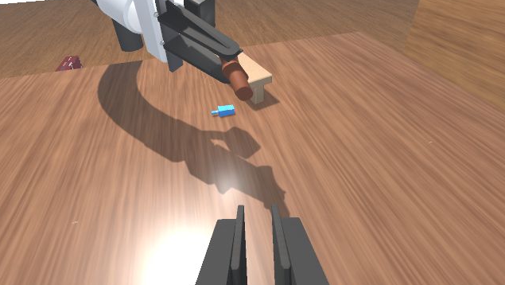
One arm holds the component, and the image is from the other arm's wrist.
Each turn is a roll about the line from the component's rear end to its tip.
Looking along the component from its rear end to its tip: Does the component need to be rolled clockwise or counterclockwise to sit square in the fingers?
counterclockwise
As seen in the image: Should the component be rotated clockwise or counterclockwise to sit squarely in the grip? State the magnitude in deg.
28.6° clockwise
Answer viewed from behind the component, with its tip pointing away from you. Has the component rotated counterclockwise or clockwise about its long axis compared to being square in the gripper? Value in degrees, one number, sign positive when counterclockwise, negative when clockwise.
-28.6
